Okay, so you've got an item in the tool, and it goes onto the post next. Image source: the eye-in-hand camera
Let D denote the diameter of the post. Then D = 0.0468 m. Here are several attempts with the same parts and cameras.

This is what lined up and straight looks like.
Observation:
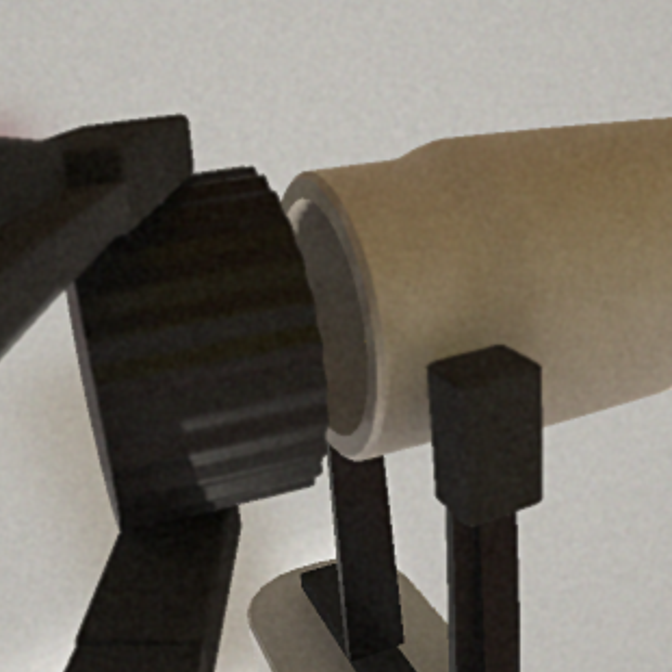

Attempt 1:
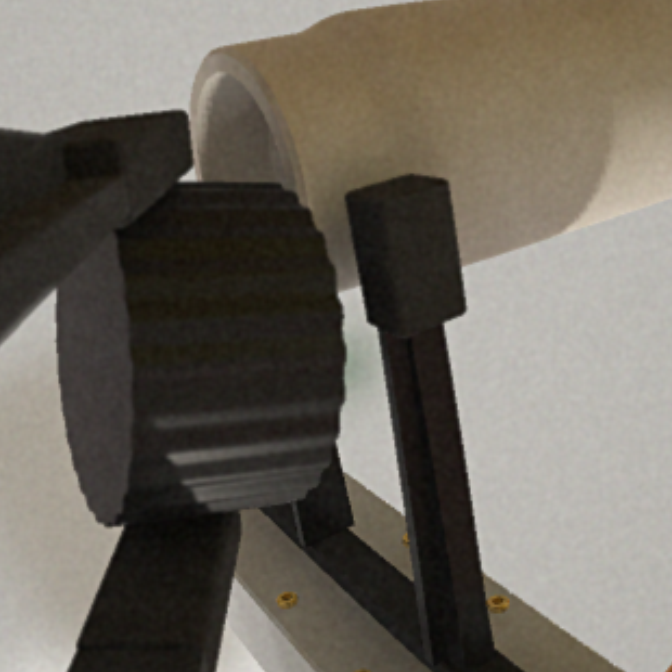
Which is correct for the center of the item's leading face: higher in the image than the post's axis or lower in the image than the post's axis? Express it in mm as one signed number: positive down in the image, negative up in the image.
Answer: 26.9
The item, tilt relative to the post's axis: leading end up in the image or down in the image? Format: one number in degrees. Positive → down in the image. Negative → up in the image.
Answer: 14
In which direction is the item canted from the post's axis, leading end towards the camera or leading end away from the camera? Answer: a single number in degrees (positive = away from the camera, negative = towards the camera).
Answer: 3
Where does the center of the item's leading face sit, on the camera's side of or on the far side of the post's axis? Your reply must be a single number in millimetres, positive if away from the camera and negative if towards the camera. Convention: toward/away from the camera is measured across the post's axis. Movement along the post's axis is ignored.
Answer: -9.3
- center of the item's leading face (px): (268, 343)
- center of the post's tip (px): (239, 181)

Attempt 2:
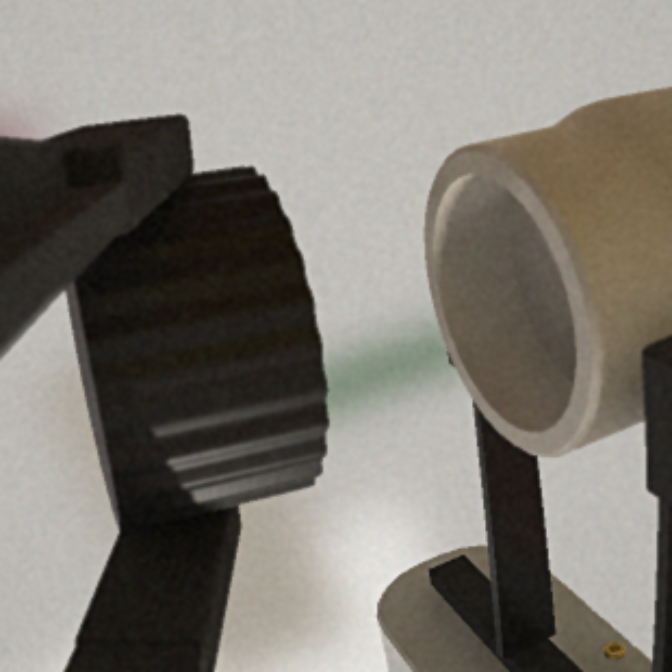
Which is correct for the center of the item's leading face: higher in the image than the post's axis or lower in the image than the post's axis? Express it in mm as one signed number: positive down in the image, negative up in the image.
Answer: -6.6
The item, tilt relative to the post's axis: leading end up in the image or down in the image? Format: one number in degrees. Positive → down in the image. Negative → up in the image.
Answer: 5
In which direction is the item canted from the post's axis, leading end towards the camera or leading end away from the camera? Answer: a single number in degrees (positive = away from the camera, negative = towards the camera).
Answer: 2
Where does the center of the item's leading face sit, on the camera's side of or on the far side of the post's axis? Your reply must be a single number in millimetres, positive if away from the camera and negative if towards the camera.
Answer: 20.9
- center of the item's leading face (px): (269, 328)
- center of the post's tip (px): (497, 305)

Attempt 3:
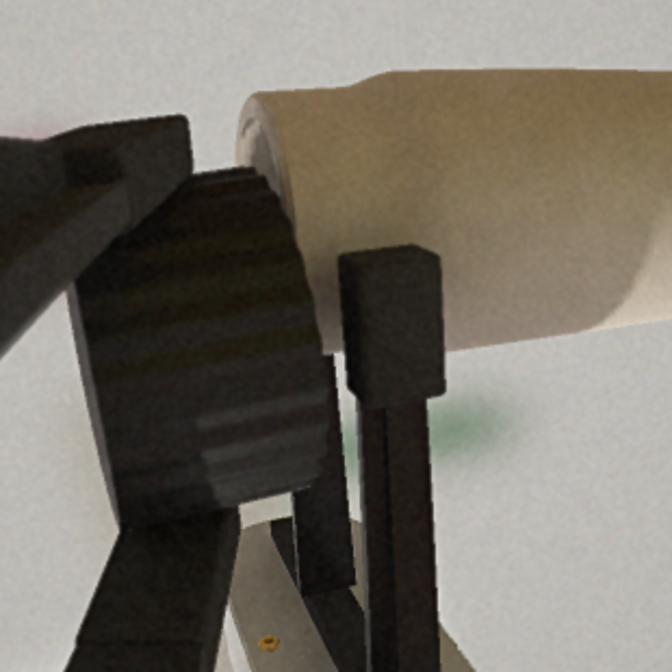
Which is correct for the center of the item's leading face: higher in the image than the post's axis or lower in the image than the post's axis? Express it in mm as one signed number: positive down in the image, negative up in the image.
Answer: 16.7
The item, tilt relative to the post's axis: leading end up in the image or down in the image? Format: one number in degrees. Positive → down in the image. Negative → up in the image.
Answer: -4
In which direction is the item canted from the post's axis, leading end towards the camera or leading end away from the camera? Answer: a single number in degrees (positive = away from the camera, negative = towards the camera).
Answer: 3
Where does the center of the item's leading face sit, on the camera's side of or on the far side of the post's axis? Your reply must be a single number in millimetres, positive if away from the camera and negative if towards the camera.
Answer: -14.9
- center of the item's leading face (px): (269, 328)
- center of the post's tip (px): (259, 227)

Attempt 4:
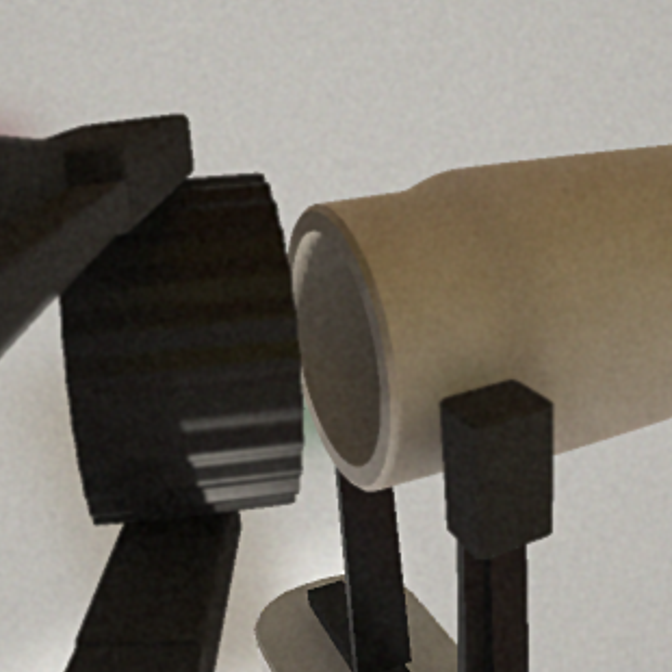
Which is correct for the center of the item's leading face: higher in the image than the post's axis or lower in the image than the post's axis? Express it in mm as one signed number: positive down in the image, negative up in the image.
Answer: -3.6
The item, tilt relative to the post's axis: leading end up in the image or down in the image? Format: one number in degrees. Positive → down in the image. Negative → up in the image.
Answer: 6
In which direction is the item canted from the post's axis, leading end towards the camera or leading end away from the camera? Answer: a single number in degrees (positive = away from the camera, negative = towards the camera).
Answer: -6
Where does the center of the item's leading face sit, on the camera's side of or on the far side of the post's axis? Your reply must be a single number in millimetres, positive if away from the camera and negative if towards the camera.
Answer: -2.2
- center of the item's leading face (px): (270, 338)
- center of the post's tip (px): (331, 350)

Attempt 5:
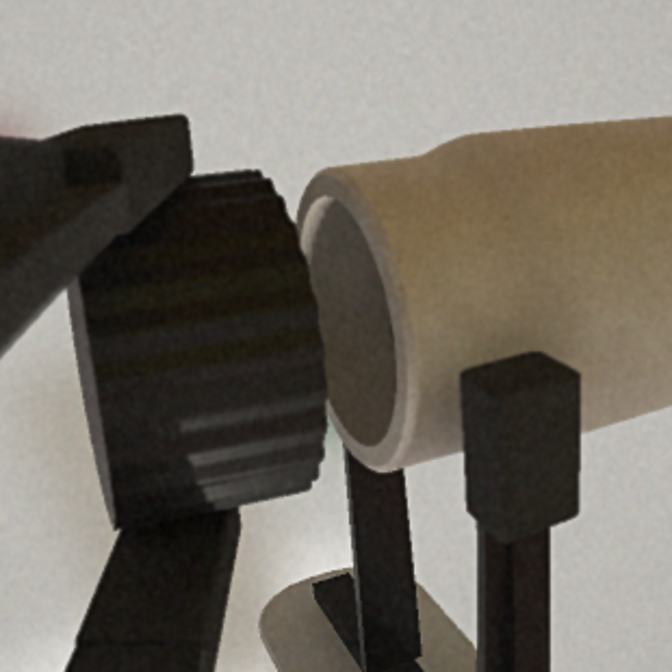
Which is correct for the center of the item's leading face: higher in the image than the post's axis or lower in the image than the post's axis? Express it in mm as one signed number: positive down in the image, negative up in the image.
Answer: -0.7
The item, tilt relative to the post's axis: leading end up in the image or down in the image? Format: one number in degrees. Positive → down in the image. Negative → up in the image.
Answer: 2
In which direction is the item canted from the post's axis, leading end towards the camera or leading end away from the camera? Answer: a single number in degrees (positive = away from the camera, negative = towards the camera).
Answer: 1
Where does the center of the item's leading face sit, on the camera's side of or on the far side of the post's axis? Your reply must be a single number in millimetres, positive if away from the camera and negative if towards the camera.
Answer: 7.9
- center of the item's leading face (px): (269, 332)
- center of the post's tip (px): (342, 322)

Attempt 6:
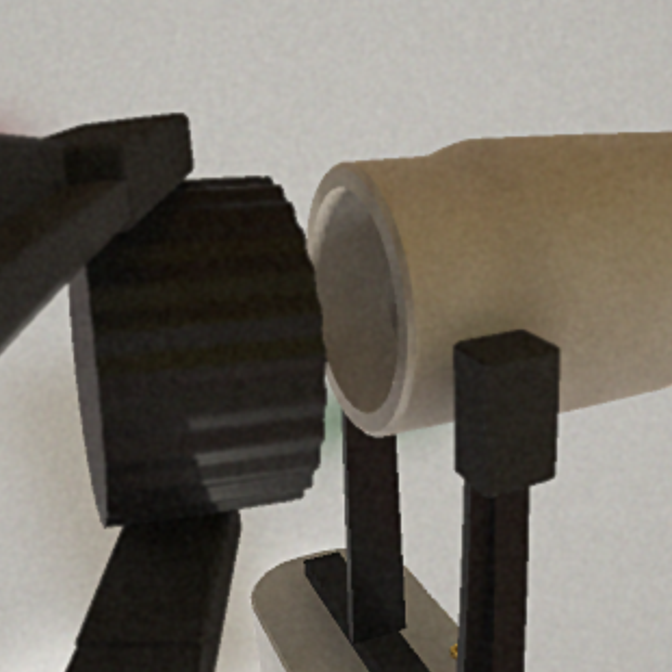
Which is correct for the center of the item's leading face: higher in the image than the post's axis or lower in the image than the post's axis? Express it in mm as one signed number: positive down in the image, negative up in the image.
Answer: 4.2
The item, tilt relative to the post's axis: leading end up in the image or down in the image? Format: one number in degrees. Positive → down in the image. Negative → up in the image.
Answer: 3
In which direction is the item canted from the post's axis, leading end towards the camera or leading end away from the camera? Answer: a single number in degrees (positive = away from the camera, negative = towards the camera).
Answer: 1
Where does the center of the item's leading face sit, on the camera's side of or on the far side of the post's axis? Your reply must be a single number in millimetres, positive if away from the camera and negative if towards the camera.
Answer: -5.4
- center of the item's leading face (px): (270, 339)
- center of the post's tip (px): (349, 301)

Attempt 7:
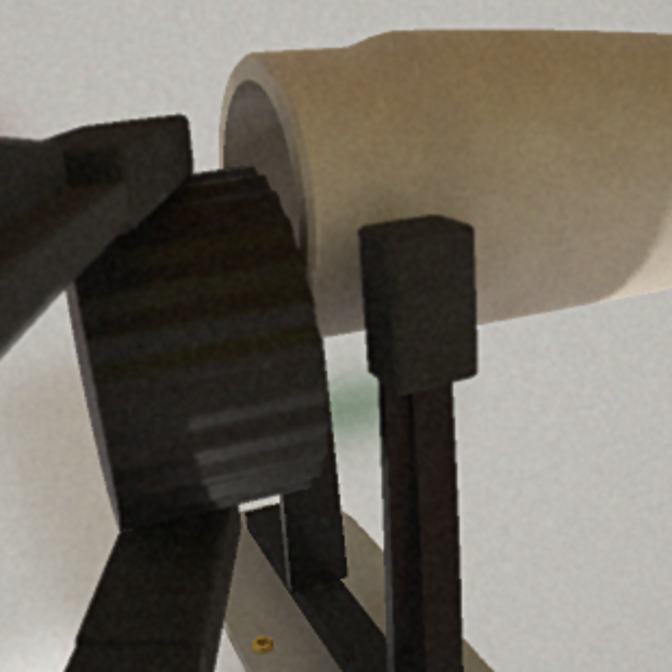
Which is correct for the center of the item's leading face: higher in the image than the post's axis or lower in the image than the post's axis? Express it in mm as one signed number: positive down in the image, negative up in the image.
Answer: 20.3
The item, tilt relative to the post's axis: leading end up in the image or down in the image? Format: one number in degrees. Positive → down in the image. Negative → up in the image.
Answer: -1
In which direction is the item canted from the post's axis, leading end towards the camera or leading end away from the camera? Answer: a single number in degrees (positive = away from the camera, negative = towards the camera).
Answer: -2
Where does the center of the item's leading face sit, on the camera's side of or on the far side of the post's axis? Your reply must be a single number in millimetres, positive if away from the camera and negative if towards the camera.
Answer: -2.3
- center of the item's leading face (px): (269, 328)
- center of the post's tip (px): (256, 199)
